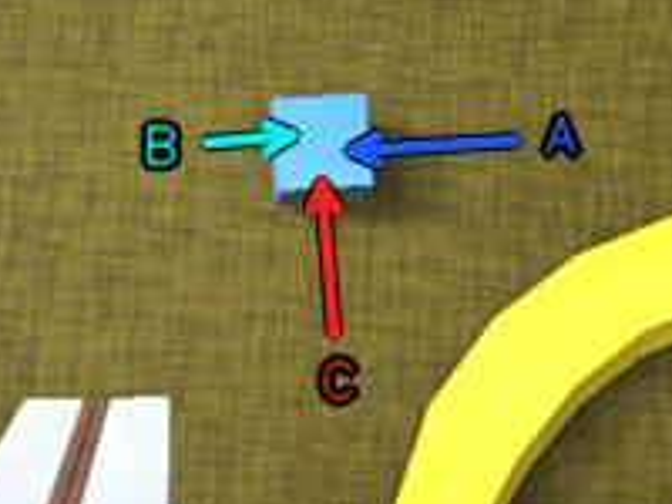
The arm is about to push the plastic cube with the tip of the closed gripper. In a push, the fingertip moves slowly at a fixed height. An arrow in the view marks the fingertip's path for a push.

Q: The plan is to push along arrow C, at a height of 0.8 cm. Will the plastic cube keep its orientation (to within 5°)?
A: Yes
